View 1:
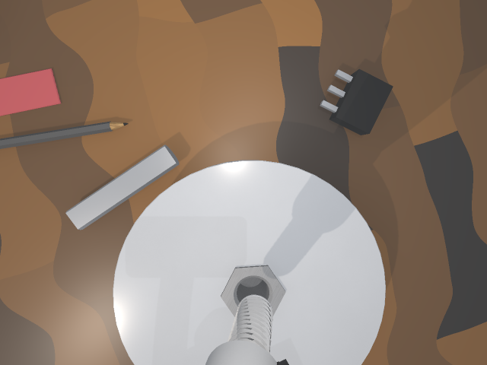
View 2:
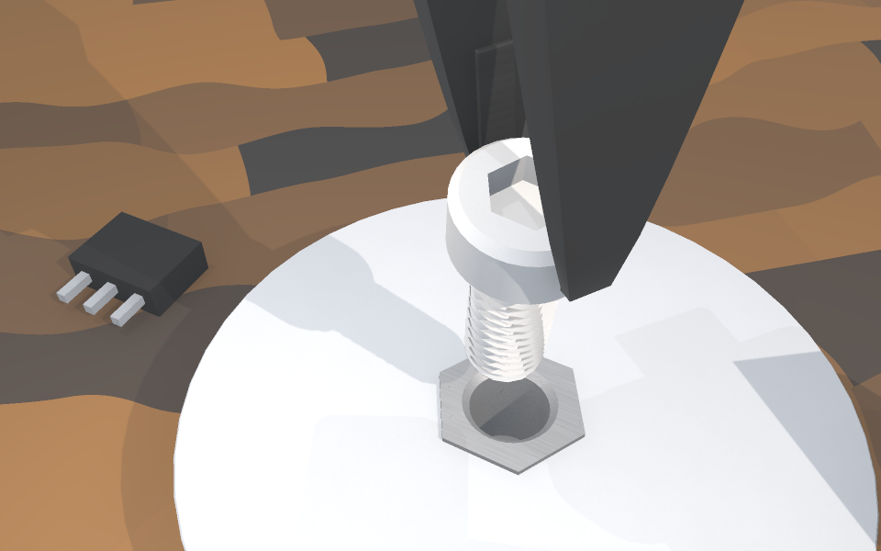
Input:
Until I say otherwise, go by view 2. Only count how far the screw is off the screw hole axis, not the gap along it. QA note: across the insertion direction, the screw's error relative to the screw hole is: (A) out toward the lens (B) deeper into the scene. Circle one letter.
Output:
A
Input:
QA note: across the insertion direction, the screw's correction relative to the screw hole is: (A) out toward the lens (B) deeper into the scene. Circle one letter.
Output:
B
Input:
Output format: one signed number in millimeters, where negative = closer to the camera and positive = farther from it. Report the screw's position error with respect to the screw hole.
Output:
-0.8
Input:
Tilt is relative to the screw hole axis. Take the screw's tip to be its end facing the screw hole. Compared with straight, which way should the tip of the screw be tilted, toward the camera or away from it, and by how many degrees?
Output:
Toward the camera, 11°
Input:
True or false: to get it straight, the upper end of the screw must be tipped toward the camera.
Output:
False
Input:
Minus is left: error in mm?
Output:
-2.9 mm
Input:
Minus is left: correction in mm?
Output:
2.9 mm
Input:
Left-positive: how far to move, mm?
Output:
-2.9 mm
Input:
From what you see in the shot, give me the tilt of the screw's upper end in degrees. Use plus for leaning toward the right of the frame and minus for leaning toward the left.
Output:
2°
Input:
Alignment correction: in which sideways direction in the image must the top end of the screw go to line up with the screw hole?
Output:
Left
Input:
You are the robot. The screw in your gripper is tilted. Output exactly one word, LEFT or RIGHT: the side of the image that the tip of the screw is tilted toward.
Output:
LEFT
